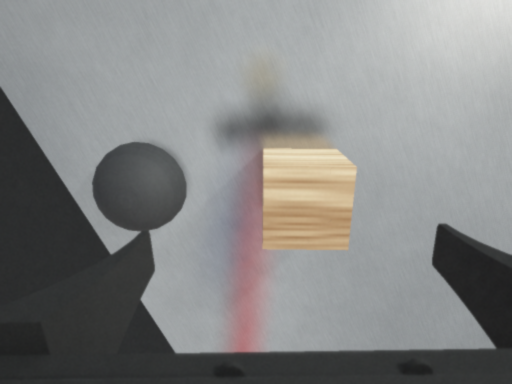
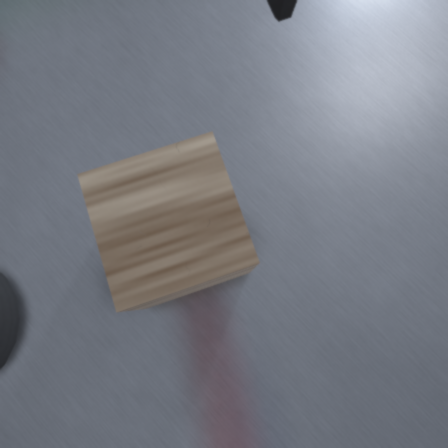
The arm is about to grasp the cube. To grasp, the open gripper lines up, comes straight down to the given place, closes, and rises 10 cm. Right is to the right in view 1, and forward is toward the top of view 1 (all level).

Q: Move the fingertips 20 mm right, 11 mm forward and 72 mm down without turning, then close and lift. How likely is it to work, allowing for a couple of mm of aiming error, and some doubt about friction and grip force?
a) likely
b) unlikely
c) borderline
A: b

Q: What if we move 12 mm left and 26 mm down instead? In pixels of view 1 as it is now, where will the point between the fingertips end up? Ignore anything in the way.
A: [260, 219]

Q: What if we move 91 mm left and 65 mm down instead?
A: [125, 192]

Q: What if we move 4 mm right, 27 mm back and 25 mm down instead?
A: [294, 271]

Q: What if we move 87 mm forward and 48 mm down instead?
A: [289, 19]

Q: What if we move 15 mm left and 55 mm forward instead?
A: [251, 98]

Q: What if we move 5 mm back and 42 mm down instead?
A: [283, 217]

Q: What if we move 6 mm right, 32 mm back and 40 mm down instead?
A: [293, 265]
